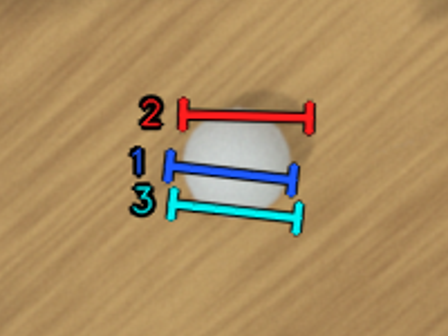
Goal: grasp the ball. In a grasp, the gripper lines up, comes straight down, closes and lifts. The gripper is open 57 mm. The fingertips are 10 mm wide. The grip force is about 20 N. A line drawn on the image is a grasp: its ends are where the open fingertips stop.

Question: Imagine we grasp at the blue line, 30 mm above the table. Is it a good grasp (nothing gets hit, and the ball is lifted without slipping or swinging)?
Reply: Yes.
